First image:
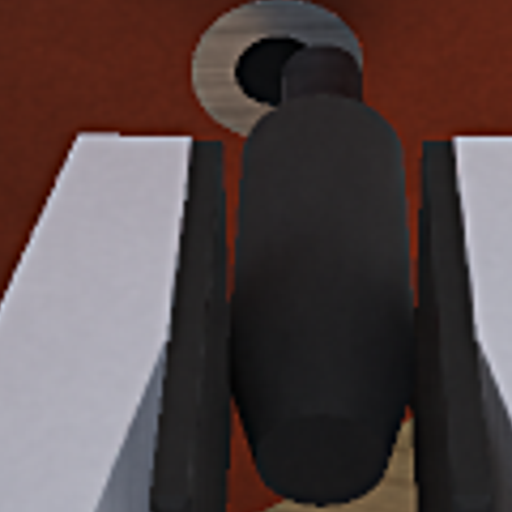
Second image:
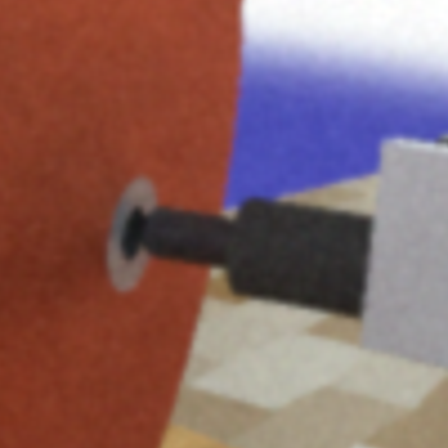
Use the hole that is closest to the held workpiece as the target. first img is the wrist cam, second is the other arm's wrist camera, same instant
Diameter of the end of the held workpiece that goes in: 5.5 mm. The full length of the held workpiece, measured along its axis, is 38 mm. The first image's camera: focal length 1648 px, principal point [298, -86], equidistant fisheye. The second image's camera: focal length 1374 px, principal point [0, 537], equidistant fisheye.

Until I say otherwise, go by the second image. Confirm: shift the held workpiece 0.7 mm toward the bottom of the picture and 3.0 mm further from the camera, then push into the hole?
Not yet. That move goes the wrong way. Swing the held workpiece's back end 2 degrees toward the bottom of the picture and 4 degrees further from the camera, pivoting on its tip. Move the held workpiece 0.7 mm toward the bottom of the picture and 3.0 mm nearer to the camera. Then guide it straight in.
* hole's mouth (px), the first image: [277, 71]
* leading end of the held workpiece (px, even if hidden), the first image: [322, 72]
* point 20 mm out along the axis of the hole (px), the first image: [292, 262]
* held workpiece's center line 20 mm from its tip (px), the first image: [322, 249]
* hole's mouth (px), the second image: [133, 234]
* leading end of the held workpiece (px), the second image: [149, 230]
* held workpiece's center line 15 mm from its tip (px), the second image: [283, 252]
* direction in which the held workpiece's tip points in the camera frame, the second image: [-0.84, -0.24, 0.49]
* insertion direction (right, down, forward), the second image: [-0.87, -0.27, 0.42]
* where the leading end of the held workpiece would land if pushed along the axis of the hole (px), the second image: [145, 229]
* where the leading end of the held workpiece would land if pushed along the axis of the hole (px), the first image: [322, 68]
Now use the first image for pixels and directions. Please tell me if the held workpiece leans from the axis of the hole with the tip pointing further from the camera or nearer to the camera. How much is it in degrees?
3 degrees further
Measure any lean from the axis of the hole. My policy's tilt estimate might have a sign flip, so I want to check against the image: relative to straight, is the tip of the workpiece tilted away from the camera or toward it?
The tip is tilted away from the camera.
